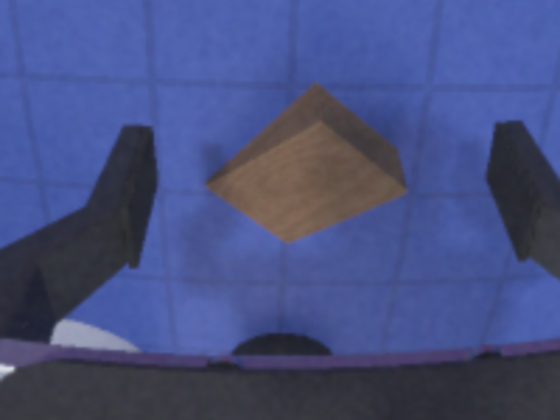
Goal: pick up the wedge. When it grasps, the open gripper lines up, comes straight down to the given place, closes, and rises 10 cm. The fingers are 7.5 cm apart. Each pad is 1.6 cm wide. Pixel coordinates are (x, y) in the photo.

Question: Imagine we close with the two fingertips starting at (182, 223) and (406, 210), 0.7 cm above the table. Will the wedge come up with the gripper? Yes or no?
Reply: No
